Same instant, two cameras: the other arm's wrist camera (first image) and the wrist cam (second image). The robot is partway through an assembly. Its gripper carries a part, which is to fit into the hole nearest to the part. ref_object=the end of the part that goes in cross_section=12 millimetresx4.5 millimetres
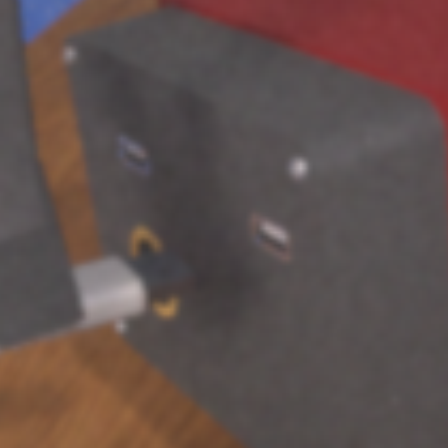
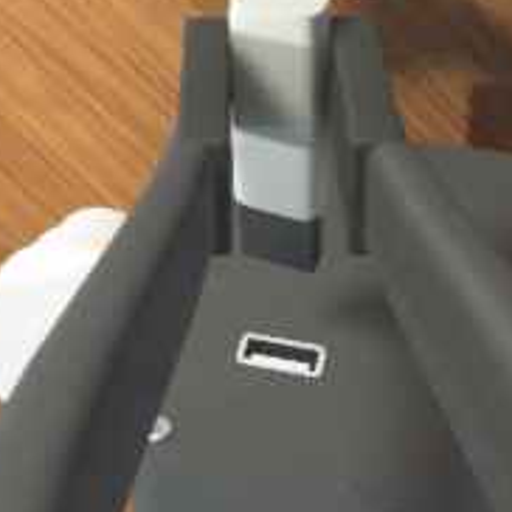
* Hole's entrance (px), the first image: (271, 237)
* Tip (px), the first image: (183, 269)
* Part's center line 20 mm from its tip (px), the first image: (92, 294)
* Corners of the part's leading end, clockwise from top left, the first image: (170, 246), (198, 273), (198, 293), (170, 265)
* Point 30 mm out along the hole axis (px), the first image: (142, 285)
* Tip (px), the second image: (281, 255)
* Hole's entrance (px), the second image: (281, 354)
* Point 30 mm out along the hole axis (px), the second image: (281, 206)
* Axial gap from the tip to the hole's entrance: 21 mm
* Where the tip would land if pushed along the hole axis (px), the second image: (281, 354)
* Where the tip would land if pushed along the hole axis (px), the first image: (271, 237)
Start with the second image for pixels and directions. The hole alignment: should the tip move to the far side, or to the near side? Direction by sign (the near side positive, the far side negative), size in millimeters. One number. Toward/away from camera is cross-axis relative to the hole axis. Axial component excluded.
0
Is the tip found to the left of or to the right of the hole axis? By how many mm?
0 mm
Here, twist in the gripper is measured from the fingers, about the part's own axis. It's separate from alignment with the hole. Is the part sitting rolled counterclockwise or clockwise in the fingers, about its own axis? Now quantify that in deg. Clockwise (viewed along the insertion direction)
Clockwise, 22°
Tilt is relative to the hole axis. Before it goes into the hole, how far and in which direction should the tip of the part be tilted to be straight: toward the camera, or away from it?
5° toward the camera
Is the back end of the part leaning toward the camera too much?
Yes
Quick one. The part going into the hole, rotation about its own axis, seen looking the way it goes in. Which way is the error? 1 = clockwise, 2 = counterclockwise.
1
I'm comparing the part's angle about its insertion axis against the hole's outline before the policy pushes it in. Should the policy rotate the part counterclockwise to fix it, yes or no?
Yes.
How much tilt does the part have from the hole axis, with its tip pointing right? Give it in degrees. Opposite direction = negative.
0
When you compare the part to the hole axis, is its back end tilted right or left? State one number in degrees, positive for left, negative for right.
0
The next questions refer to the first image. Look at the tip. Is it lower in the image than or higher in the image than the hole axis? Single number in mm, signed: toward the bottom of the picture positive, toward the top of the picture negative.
0
